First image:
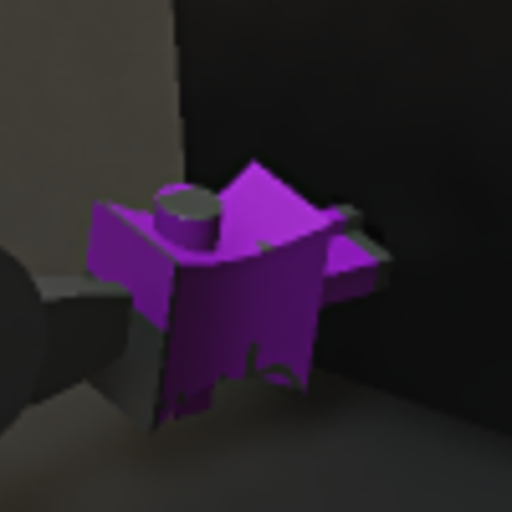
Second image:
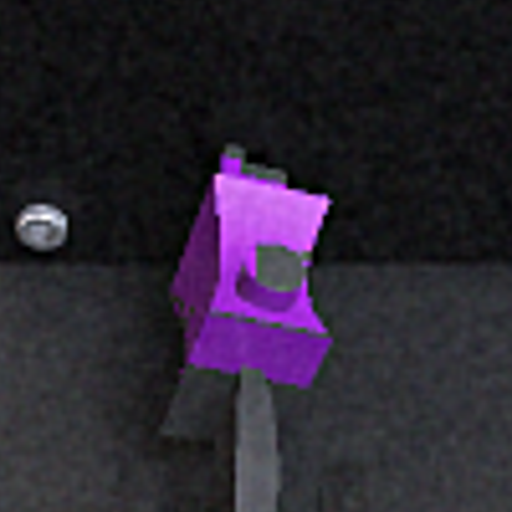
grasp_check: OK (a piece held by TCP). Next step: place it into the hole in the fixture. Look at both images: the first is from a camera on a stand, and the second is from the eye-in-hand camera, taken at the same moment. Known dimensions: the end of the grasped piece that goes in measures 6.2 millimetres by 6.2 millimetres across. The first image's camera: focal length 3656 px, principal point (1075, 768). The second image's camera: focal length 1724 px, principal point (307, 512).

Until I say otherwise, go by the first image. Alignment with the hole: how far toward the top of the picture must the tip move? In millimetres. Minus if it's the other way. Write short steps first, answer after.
Tip at (367, 254), hole at (358, 239)
Gap along the axis ≈ 0.5 mm
Pushed straight in, it lands at (372, 253)
Its miss has a component of 17.3 px toward the bottom of the picture
Scale that way ≈ 12.11 px/mm
Offset = 17.3 / 12.11 = 1.4 mm
Answer: +1.4
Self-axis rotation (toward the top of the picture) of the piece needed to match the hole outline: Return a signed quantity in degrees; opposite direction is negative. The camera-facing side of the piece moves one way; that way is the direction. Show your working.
Across its tip, its midline runs from (362, 286) to (373, 222)
Matched to the hole, that would run from (369, 290) to (365, 218)
So it's rolled about 18° toward the bottom of the picture
Answer: +18
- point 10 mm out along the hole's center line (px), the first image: (262, 263)
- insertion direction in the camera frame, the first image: [0.65, -0.30, 0.70]
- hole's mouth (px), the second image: (229, 164)
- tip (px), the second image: (248, 175)
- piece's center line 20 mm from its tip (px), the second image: (243, 343)
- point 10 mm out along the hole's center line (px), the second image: (226, 245)
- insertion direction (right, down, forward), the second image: [0.00, -0.82, 0.57]
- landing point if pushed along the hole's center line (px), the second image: (248, 171)
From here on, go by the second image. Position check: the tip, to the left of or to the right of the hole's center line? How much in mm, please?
1.8 mm right
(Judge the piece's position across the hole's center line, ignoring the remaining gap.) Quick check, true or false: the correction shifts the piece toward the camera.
True
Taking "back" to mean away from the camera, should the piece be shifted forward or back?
forward
